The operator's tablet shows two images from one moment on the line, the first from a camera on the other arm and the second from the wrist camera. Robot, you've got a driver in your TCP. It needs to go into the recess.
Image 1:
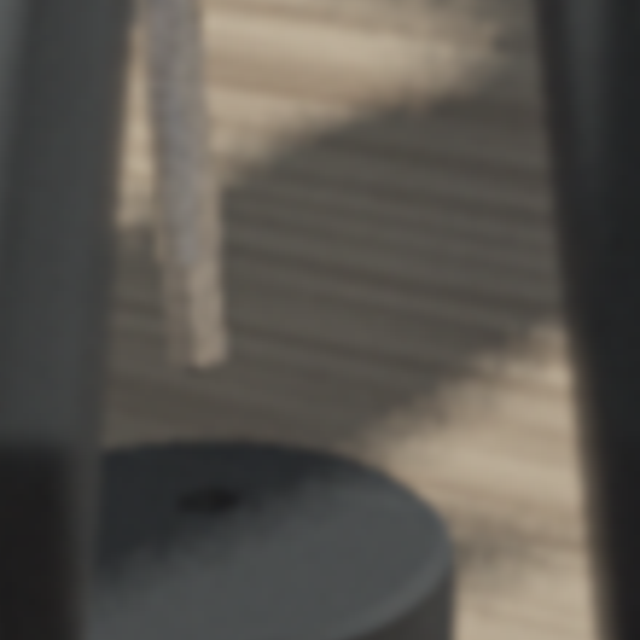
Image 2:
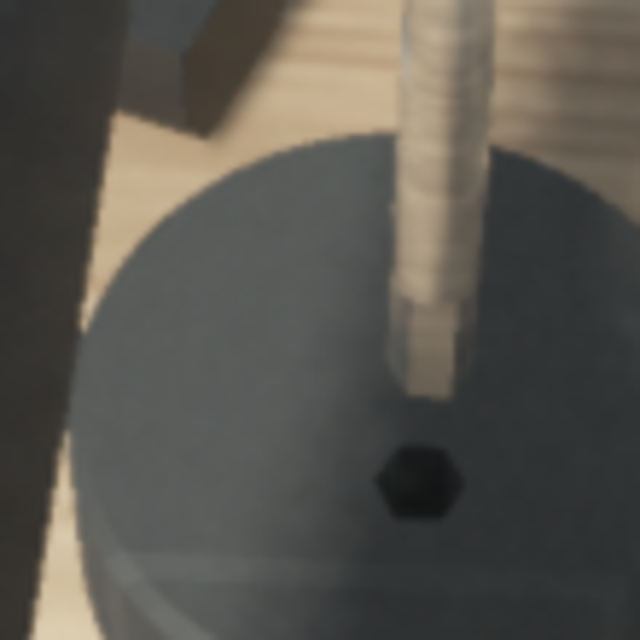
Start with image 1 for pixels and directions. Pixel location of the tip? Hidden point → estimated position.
(198, 360)
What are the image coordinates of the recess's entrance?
(208, 501)
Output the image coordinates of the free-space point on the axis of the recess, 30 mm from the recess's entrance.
(189, 186)
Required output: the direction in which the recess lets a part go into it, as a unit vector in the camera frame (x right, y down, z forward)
[0.05, 0.97, 0.23]
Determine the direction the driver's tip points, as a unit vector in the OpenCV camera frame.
[0.08, 0.97, 0.21]
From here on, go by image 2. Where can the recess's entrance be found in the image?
(419, 482)
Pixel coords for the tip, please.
(429, 367)
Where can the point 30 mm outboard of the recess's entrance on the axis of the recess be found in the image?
(423, 189)
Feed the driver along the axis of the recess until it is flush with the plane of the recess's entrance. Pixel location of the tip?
(427, 490)
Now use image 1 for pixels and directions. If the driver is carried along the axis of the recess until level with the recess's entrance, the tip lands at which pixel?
(206, 497)
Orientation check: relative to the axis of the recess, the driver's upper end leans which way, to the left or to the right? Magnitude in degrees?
1 degree left
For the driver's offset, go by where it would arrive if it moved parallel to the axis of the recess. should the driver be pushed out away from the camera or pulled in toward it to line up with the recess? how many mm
pulled in toward the camera, 0.8 mm
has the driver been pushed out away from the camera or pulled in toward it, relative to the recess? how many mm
pushed out away from the camera, 0.8 mm
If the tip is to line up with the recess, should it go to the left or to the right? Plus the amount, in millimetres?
0.1 mm right
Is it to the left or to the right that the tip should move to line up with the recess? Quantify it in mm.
0.1 mm right
